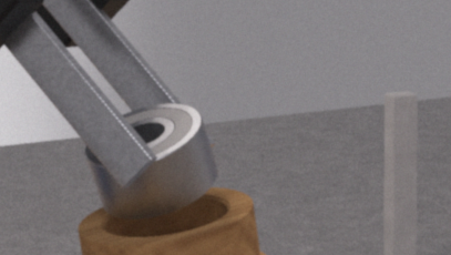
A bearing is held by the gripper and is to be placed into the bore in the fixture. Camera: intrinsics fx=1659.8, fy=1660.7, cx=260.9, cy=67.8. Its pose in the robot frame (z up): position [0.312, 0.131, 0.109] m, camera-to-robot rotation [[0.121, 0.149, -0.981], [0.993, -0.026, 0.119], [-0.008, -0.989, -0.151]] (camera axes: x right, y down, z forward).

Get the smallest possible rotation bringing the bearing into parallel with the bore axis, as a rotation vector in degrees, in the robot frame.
[-9, -12, -1]
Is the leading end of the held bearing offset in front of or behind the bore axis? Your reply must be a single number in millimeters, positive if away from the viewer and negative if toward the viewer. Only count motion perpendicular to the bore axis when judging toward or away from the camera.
6
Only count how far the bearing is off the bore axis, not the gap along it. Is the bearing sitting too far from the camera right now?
Yes
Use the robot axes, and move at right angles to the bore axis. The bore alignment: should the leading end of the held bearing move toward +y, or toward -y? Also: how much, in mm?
0 mm
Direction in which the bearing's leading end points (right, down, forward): [0.25, 0.87, 0.42]
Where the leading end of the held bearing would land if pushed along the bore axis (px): [163, 207]
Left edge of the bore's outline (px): [104, 224]
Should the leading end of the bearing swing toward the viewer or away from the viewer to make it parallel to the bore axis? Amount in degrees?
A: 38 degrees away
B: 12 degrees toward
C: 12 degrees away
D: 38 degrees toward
B
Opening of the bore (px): [165, 214]
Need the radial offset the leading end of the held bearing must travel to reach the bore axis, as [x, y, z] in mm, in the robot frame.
[5.8, 0.2, -0.3]
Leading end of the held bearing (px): [159, 185]
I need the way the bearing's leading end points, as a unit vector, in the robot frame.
[-0.26, 0.28, -0.93]
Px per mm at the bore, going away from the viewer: 1.3
